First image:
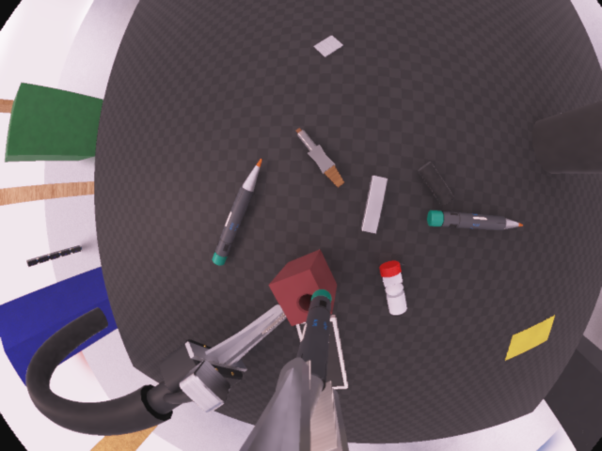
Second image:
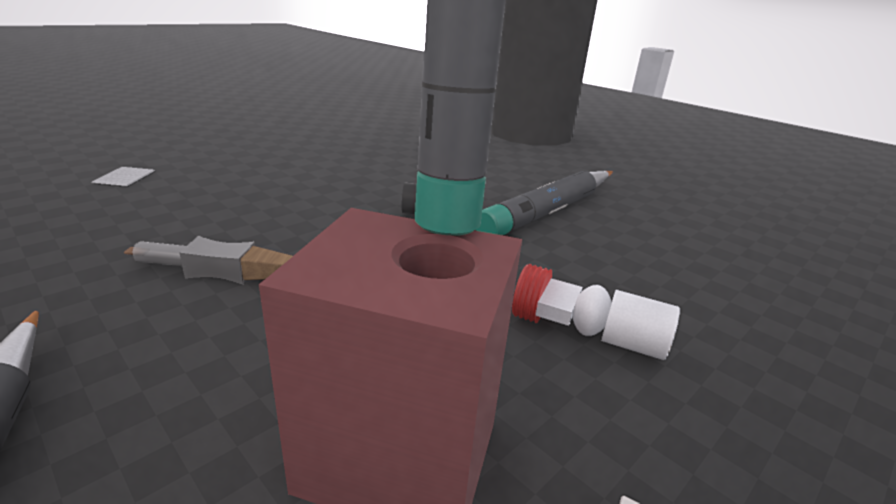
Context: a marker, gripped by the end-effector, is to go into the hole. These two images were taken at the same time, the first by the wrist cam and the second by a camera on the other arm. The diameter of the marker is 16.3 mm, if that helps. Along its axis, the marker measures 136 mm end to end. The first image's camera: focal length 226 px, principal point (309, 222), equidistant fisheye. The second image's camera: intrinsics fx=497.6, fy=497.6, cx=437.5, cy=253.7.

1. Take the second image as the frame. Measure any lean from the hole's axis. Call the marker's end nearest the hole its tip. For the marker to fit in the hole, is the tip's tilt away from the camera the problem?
No
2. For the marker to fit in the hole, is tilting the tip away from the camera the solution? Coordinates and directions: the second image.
Yes
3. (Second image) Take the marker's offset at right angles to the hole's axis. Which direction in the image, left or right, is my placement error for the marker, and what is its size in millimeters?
Right, 1.9 mm
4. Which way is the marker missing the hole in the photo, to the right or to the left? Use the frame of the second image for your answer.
It's missing it to the right.
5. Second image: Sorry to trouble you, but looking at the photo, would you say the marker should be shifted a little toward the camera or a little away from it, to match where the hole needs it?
toward
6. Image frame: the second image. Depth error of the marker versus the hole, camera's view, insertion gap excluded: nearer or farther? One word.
farther
